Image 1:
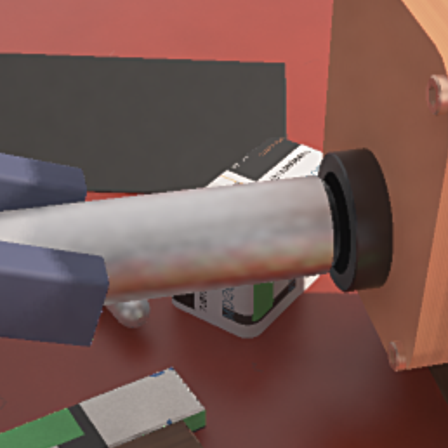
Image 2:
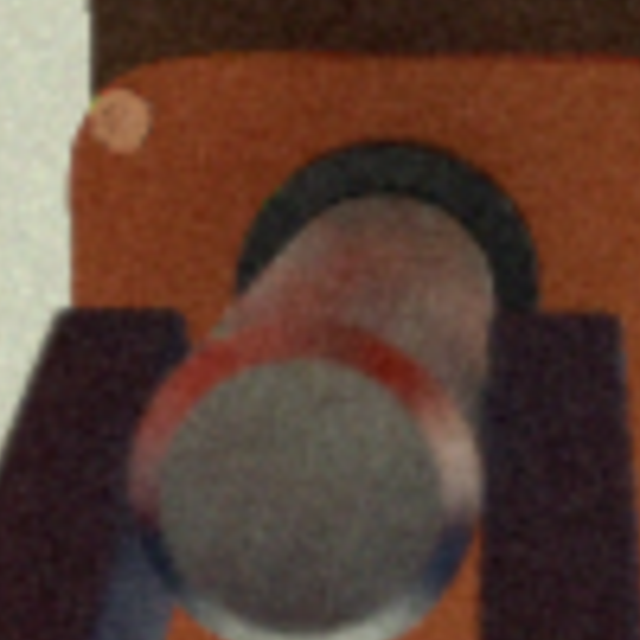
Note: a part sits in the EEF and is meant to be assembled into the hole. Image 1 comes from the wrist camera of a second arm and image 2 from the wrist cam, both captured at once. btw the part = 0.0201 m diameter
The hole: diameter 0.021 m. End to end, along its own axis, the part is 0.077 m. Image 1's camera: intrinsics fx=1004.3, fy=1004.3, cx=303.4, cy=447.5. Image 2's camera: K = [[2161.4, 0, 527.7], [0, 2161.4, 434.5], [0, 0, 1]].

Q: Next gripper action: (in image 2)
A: It's lined up and straight, so guide it straight in.
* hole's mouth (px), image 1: [334, 223]
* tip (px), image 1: [328, 224]
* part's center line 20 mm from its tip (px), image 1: [233, 236]
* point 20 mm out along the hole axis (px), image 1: [240, 235]
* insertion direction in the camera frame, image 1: [0.96, -0.17, 0.22]
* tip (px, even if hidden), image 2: [385, 302]
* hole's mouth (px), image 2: [387, 298]
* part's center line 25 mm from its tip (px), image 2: [366, 347]
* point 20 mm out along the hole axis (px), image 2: [372, 332]
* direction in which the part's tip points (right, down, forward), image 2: [0.00, -0.20, 0.98]
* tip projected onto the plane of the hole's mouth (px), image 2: [386, 300]
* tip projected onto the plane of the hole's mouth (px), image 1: [335, 223]

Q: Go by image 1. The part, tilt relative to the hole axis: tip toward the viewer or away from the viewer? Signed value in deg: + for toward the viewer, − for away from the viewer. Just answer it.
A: 0
